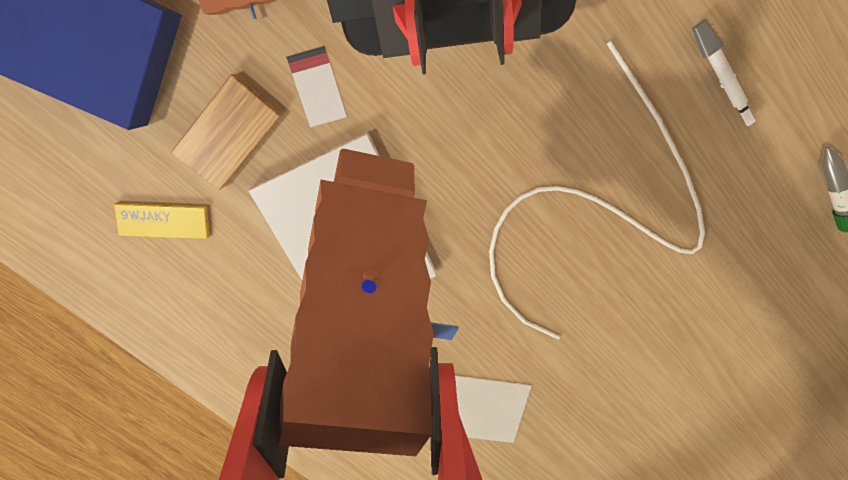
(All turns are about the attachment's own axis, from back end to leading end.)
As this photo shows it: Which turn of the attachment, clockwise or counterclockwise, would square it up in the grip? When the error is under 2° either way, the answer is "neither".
counterclockwise
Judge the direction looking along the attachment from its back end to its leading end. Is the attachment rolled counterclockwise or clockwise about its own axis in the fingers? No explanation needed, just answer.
clockwise
